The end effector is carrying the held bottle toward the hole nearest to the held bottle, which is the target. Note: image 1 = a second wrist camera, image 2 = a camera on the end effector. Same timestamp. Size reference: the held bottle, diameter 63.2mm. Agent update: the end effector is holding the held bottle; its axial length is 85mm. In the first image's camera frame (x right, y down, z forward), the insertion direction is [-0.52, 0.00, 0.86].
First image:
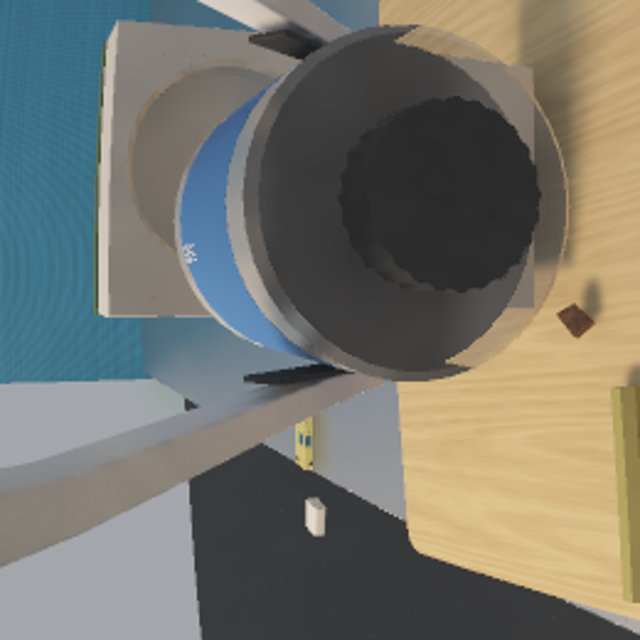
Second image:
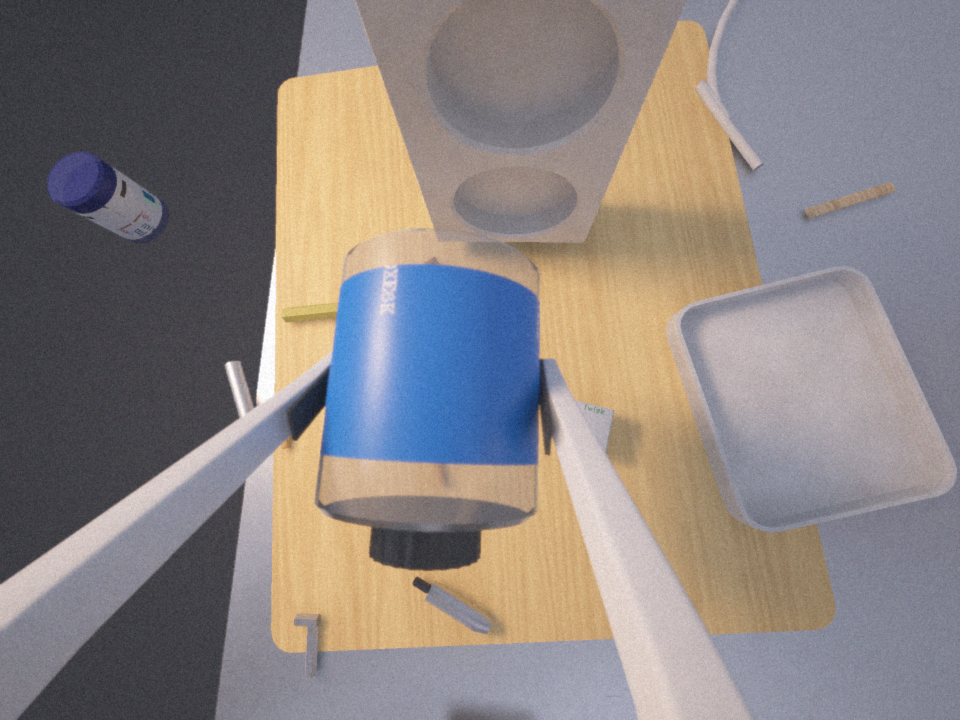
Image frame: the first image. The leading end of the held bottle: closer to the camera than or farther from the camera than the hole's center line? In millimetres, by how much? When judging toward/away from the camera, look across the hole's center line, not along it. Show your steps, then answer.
The first image: leading end at (297, 223), hole at (232, 165)
The second image: leading end at (443, 275), hole at (519, 88)
Let g be the gap along the axis, d the offset away from the first image's camera, and s the offset downward in the first image
s ≈ 21.2 mm
In the first image it looks 8.9 mm out along the axis: 0.28 g + 0.95 d - 0.13 s = 8.9
In the second image it looks 50.3 mm out along the axis: 0.72 g + 0.66 d + 0.21 s = 50.3
Solving: g = 71.8 mm, d = -8.9 mm
Answer: Closer, 8.9 mm
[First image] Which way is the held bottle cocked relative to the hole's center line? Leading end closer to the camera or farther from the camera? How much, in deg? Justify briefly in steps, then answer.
If it were straight, the held bottle would be seen about 19° from end-on
It's seen about 18° from end-on
Its back end leans 19 - 18 = 1° closer to the camera, so its leading end points farther from the camera
Answer: Farther, 1°
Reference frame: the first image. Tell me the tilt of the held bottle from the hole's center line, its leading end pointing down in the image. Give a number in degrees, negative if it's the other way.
1
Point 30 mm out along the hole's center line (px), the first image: (258, 153)
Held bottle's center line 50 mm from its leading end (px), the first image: (374, 209)
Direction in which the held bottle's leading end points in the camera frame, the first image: [-0.49, 0.01, 0.87]
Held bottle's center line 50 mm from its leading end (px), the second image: (433, 429)
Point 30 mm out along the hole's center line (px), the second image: (517, 163)
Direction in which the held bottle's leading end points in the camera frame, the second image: [0.05, -0.98, 0.21]
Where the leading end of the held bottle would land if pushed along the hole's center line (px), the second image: (455, 85)
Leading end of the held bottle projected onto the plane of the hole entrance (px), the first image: (225, 235)
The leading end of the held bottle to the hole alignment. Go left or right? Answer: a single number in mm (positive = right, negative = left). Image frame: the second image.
23.1
